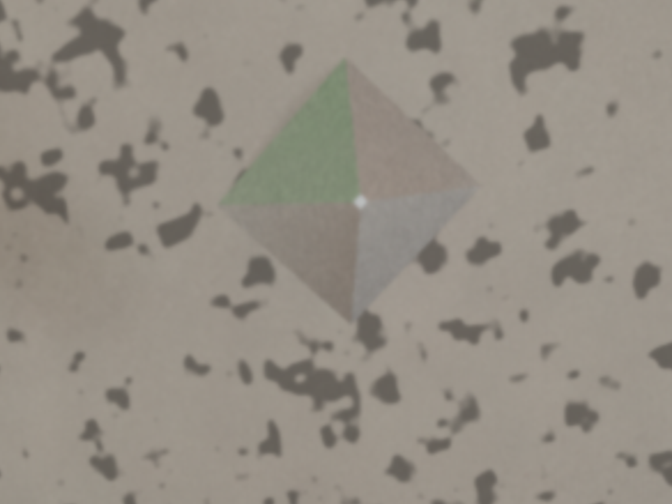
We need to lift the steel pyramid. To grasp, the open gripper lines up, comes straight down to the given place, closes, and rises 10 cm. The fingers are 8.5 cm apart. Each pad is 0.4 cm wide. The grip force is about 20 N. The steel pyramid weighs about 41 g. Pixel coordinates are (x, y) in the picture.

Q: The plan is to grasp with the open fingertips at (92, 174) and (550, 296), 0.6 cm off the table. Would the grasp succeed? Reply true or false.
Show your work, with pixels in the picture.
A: Way in: clear.
The fingers overlap it by 0.4 cm from their tips.
They meet a corner or a slope.
That's too steep for friction to hold.
Answer: false
